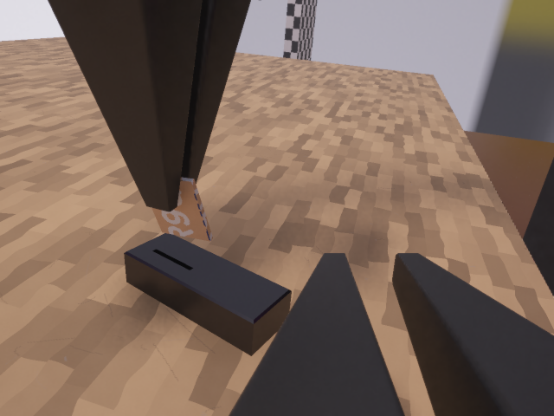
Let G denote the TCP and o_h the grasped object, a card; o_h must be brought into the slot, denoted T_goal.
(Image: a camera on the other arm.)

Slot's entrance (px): (172,259)
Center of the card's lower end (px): (187,235)
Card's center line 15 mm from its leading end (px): (177,209)
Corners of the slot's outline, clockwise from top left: (152,251), (156,248), (193,268), (189,270)
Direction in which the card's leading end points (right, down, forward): [0.12, 0.74, 0.66]
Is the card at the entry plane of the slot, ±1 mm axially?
No
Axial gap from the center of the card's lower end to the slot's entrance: 16.9 mm
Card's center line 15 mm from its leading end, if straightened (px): (186,203)
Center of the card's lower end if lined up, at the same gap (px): (171,226)
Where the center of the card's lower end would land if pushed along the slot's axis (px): (187,268)
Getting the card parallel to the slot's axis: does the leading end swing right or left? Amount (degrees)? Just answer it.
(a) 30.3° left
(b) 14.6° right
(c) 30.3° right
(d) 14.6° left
d
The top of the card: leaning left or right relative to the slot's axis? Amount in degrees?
Left, 14.6°
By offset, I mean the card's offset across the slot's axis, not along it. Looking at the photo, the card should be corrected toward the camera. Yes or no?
No
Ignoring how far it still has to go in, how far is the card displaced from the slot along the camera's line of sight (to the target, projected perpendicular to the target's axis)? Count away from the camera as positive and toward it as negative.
-8.2 mm
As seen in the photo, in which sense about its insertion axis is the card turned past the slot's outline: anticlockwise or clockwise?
anticlockwise
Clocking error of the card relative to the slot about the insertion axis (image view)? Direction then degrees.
CCW 14.5 deg
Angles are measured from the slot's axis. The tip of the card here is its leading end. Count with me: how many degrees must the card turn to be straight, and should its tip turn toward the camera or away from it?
13.7 degrees, toward the camera.
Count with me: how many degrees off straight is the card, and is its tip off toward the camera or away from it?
13.7 degrees, away from the camera.
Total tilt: 19.9°
